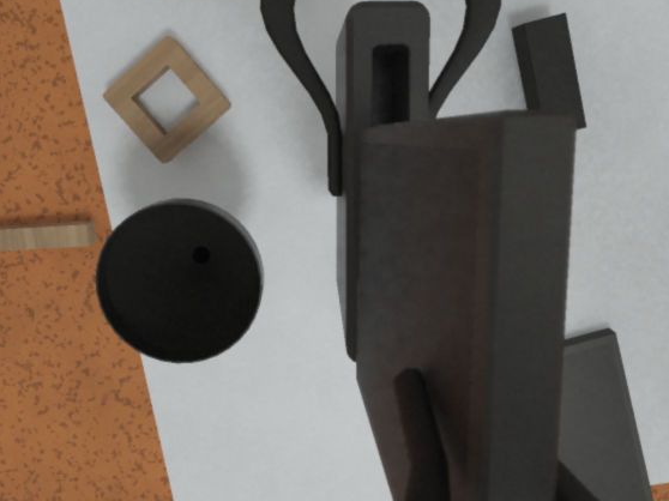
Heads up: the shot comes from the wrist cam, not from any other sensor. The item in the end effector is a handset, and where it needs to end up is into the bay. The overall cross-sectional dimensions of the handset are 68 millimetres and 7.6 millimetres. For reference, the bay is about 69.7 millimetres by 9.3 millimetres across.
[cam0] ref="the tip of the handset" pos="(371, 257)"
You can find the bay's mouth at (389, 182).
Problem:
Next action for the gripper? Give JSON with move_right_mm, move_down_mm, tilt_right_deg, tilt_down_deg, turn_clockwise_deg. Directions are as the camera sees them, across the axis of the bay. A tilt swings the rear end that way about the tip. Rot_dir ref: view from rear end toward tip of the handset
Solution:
{"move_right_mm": 4.4, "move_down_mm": -19.7, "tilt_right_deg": -3, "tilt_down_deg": 3, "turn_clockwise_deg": -1}
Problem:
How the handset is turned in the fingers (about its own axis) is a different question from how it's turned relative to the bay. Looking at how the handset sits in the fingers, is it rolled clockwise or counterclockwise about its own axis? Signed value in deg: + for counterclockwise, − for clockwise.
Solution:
-1
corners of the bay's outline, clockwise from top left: (372, 44), (409, 44), (405, 309), (370, 310)
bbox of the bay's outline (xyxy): [370, 44, 409, 310]
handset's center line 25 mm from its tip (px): (387, 279)
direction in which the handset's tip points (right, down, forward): [-0.04, -0.12, 0.99]
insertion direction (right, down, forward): [0.01, -0.17, 0.99]
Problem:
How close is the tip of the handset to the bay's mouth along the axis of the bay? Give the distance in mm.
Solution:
Hard to tell when looking along the axis: probably 0 to 16 mm. A side view would settle it.
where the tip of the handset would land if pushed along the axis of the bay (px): (371, 255)
